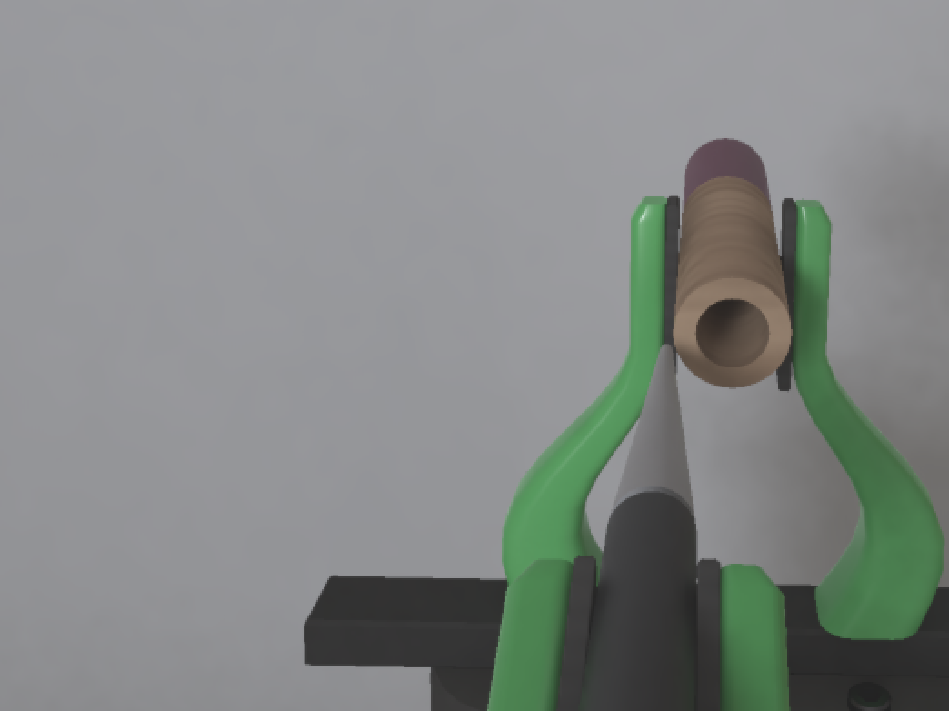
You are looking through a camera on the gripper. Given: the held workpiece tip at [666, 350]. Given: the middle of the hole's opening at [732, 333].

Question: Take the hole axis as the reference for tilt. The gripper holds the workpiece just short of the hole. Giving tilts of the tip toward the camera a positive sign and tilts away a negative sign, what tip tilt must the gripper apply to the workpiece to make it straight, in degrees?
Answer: +3.7°
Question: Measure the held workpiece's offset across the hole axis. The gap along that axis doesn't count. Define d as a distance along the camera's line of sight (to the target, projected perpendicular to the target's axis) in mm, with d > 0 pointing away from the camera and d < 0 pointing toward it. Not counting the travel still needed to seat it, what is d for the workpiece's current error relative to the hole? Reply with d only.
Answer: 1.2
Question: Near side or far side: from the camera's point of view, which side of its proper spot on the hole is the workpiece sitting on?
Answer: Far side
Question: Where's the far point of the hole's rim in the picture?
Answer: [731, 367]
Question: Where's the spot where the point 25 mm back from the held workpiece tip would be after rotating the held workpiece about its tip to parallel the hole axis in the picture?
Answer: [655, 484]
